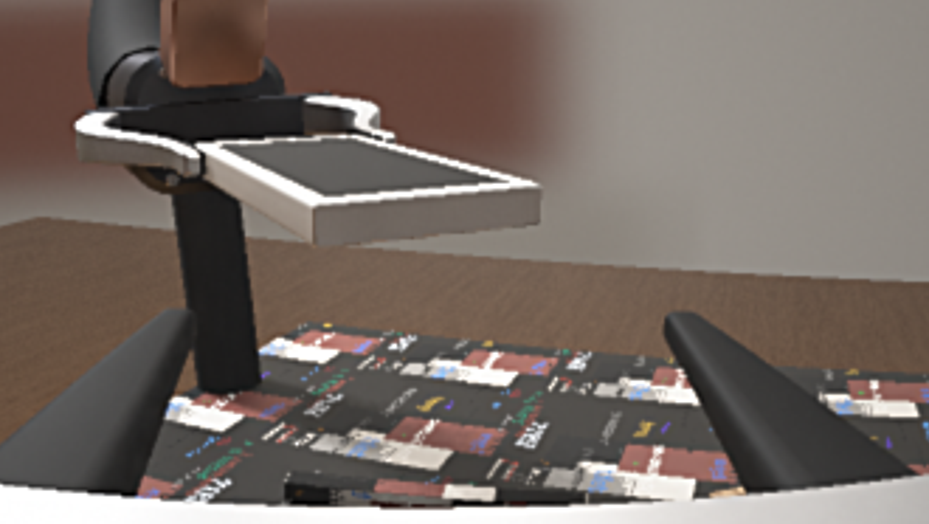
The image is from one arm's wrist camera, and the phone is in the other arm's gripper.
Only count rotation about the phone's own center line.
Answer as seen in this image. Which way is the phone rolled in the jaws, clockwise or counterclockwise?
clockwise
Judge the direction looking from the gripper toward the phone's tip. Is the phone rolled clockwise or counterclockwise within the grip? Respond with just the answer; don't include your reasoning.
counterclockwise
